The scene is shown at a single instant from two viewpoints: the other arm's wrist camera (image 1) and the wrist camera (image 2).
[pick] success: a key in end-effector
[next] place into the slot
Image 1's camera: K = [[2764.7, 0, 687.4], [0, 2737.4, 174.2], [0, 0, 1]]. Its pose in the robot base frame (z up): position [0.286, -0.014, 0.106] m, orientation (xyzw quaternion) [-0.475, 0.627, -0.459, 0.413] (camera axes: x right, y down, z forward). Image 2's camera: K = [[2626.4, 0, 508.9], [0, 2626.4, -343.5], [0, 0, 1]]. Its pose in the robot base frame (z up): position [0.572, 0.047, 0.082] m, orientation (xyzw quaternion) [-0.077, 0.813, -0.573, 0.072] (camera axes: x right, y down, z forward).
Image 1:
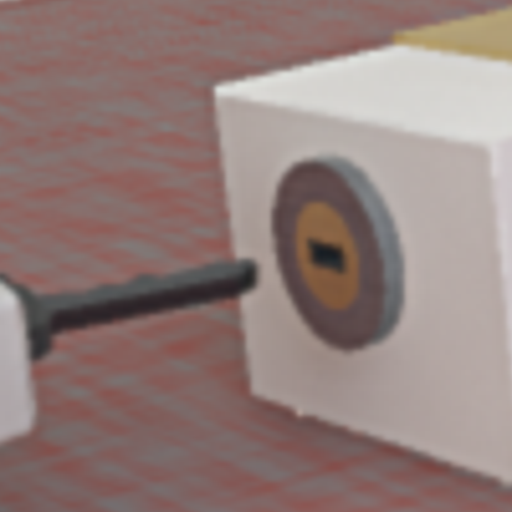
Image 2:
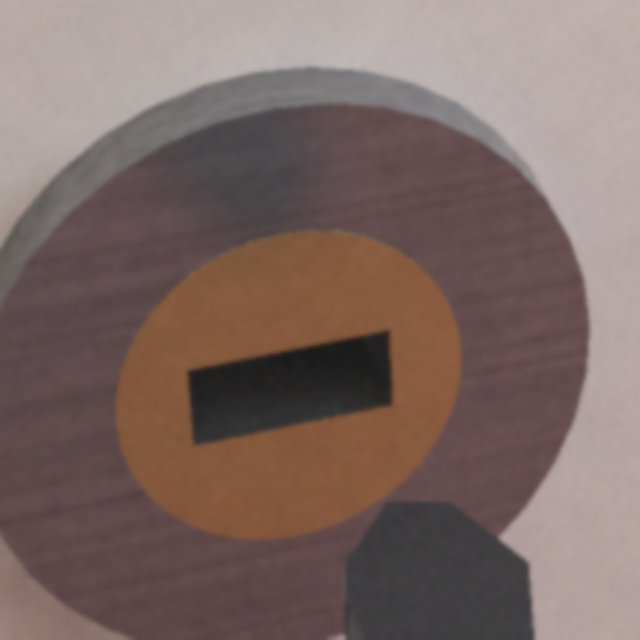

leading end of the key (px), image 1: (255, 272)
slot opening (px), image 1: (327, 256)
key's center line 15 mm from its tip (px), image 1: (125, 298)
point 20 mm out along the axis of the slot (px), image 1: (177, 297)
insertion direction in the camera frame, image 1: [0.75, -0.22, 0.62]
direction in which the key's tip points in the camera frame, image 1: [0.89, -0.18, 0.42]
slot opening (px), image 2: (291, 387)
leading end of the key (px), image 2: (417, 535)
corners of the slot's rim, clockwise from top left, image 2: (186, 369), (389, 329), (393, 404), (193, 446)
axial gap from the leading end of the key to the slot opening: 11 mm
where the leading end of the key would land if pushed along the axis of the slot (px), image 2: (340, 354)
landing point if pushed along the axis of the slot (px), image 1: (335, 250)
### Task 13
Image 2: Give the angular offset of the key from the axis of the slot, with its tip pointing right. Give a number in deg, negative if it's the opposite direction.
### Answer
14
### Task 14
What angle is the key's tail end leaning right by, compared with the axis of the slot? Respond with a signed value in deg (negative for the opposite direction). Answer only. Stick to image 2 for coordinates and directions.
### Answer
-14
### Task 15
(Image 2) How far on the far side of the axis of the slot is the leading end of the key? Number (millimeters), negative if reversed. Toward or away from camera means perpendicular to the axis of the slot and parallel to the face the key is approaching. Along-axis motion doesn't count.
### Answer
0
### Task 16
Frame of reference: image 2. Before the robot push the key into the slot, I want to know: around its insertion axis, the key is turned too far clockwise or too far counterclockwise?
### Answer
Too far clockwise
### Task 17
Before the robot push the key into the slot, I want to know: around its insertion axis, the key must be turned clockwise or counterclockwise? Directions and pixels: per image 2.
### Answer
Counterclockwise
